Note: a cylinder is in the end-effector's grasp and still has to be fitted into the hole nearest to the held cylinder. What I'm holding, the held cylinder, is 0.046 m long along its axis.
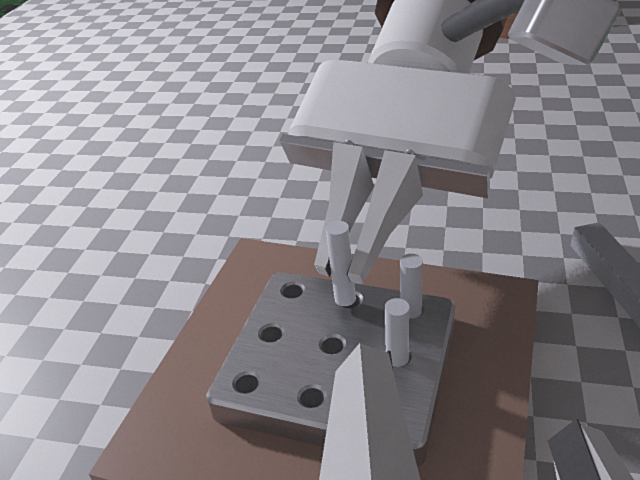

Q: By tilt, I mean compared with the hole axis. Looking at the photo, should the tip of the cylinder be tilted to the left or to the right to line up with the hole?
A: To the left.
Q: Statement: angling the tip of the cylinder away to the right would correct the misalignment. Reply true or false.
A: false
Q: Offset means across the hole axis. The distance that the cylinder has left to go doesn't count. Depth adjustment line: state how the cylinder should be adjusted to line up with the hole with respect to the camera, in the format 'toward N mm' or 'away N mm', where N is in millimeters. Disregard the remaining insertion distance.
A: away 5.1 mm
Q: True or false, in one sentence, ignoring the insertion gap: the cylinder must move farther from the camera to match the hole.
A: True, it must move farther from the camera.
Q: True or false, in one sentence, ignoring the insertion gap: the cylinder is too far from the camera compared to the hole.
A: False, it is not too far from the camera.
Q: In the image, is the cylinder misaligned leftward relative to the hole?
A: Yes
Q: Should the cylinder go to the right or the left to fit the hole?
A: It should go to the right.
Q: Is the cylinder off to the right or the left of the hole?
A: It's off to the left.
